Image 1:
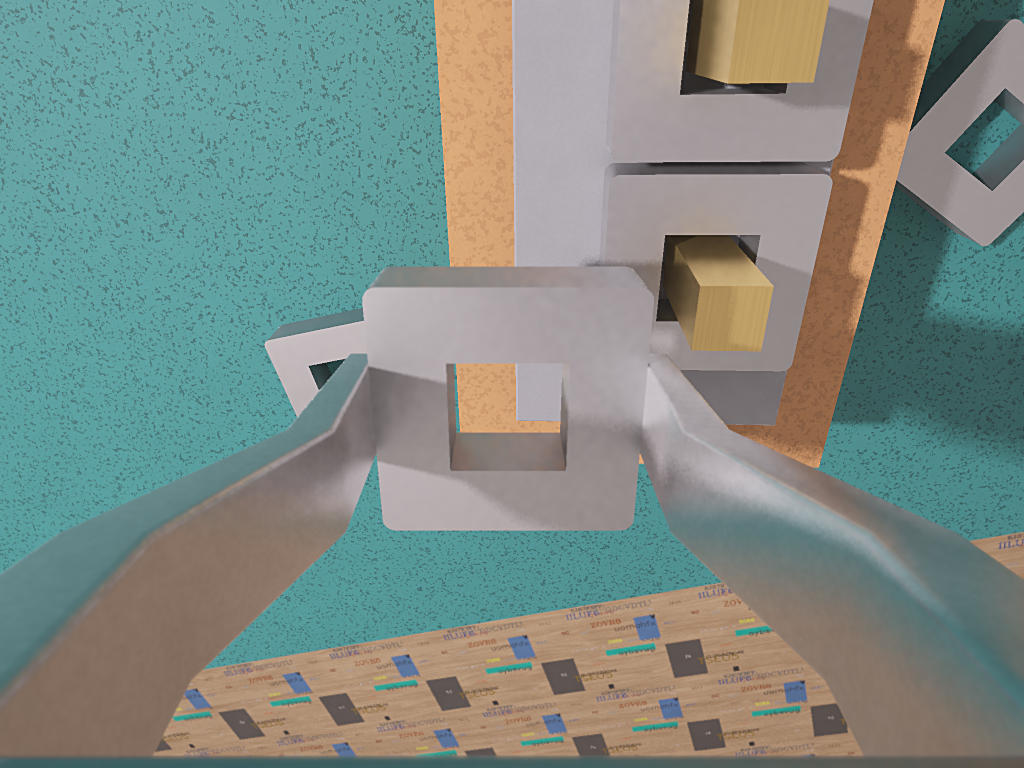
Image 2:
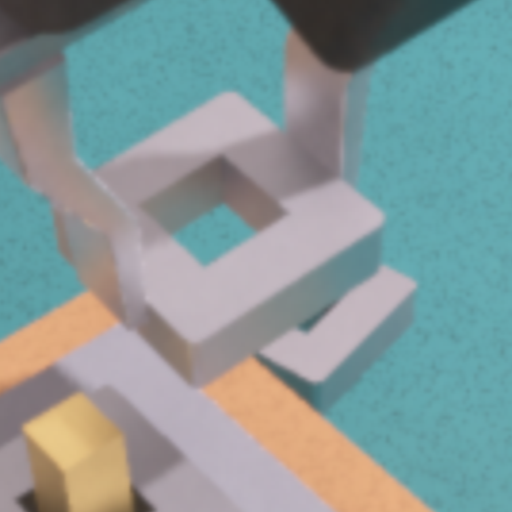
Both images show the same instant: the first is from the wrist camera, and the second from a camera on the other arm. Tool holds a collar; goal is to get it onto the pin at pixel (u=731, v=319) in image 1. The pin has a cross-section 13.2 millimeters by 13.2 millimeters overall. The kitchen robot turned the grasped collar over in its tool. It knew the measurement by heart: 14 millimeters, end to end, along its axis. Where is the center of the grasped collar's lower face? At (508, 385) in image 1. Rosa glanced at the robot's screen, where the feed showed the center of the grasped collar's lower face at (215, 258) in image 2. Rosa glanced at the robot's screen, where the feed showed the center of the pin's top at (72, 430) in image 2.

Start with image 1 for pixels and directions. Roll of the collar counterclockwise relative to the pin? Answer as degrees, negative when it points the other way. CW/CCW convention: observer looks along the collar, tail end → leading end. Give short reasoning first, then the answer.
Across its leading end, its midline runs from (388, 385) to (628, 385)
Matched to the pin, that would run from (388, 386) to (628, 383)
So it's rolled about 1° clockwise
Answer: -1

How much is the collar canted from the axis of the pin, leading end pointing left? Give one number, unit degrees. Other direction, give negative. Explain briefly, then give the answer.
Leading end at (508, 385)
10 mm back along its center line: (508, 408)
If it were straight, that would be at (504, 413)
The difference has a component of 4.7 px right
At about 5.74 px/mm, that's 4.7 / 5.74 = 0.8 mm
Its tail end leans asin(0.8 / 10) = 5° that way, so its leading end points left
Answer: +5

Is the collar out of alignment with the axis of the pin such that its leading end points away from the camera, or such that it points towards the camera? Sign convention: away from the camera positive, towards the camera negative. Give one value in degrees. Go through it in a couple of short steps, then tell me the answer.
Leading end at (508, 385)
10 mm back along its center line: (508, 408)
If it were straight, that would be at (504, 413)
The difference has a component of 3.8 px towards the camera
At about 5.11 px/mm, that's 3.8 / 5.11 = 0.7 mm
Its tail end leans asin(0.7 / 10) = 4° that way, so its leading end points away from the camera
Answer: +4
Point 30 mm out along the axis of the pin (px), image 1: (782, 400)
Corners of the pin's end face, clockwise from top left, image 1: (700, 285), (773, 286), (761, 351), (691, 350)
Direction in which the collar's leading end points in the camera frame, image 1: [0.00, -0.39, 0.92]
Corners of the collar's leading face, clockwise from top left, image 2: (53, 247), (232, 138), (386, 269), (196, 394)
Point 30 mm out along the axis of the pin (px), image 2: (53, 314)
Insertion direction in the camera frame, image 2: [0.15, 0.73, 0.67]
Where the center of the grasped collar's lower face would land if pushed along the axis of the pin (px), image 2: (218, 295)
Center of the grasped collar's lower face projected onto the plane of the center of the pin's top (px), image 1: (511, 360)

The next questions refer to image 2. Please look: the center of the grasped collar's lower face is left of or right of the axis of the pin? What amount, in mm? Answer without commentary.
29.9 mm right

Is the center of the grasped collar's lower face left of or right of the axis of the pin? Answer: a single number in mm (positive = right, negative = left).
+29.9
